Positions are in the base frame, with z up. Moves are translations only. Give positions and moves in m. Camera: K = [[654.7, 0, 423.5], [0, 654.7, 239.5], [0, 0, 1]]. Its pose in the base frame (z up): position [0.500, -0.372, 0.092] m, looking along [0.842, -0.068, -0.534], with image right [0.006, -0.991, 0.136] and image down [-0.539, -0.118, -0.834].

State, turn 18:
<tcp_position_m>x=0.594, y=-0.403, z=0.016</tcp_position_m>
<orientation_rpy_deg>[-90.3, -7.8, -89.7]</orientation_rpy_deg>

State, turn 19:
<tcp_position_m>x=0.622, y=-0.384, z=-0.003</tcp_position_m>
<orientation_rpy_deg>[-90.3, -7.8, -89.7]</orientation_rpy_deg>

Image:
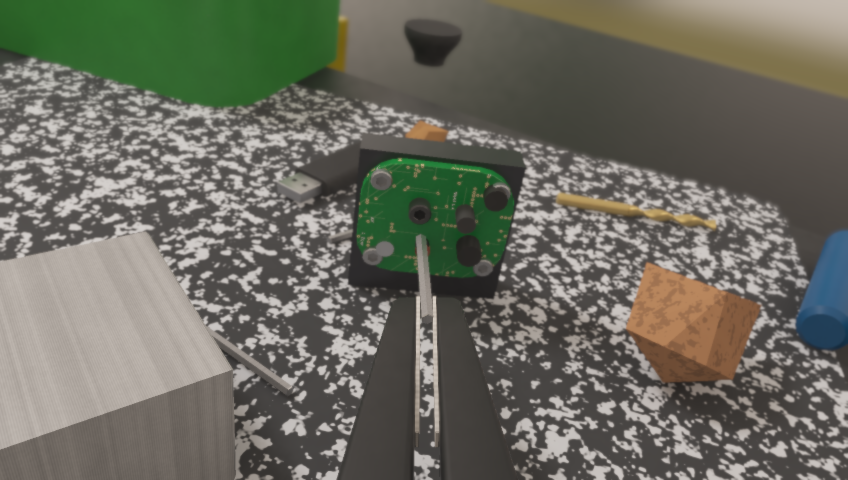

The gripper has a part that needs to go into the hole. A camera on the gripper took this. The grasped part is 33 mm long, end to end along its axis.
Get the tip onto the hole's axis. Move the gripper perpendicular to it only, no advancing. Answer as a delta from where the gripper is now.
x=0.000, y=0.000, z=-0.001

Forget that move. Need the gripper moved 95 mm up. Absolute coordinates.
x=0.622, y=-0.384, z=0.092

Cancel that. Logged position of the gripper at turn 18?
x=0.594, y=-0.403, z=0.016
